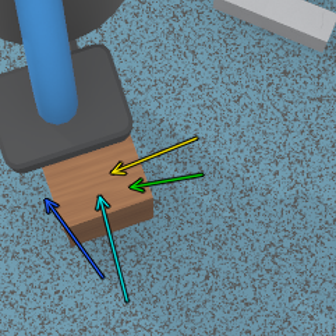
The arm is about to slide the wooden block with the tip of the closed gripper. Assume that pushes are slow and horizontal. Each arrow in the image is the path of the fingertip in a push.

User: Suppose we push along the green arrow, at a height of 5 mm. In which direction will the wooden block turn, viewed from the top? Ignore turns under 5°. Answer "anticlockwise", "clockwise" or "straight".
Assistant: straight
